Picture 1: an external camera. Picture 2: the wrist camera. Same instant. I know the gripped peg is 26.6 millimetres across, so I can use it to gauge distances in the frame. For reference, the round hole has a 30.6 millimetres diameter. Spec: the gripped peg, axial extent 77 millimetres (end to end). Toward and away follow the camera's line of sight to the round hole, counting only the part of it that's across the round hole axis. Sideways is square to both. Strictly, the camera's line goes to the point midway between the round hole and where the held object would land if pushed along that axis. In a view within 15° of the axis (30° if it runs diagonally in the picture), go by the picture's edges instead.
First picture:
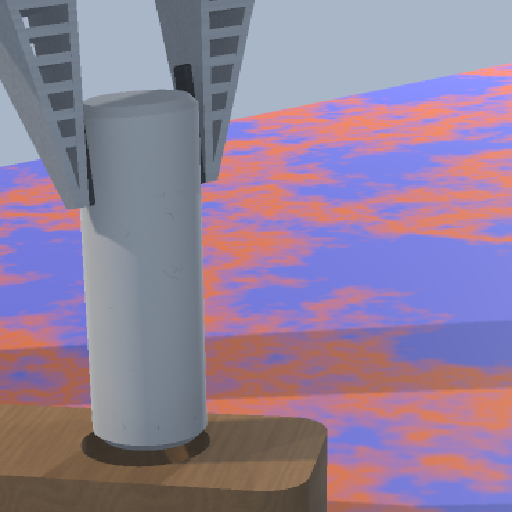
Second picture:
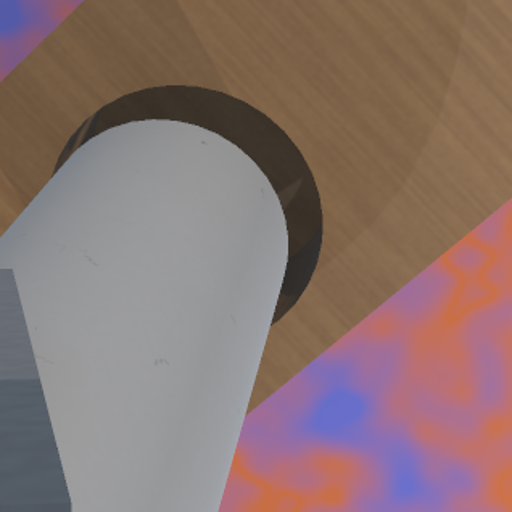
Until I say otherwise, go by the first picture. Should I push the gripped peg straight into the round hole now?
Yes. It's lined up and straight, so guide it straight in.
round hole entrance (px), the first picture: (145, 442)
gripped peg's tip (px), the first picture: (149, 432)
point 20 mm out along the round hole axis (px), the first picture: (141, 361)
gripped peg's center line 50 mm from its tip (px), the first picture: (140, 223)
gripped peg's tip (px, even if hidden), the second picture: (166, 233)
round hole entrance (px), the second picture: (183, 220)
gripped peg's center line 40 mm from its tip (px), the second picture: (74, 406)
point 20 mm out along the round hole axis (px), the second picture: (146, 291)
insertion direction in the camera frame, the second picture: [0.14, -0.24, 0.96]
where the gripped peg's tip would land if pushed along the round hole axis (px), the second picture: (171, 225)
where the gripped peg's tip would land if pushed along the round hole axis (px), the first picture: (150, 443)
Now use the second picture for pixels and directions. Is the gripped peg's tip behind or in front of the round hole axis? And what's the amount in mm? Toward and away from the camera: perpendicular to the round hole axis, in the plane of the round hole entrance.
behind, 1.1 mm
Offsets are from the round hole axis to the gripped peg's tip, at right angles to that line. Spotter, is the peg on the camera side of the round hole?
No
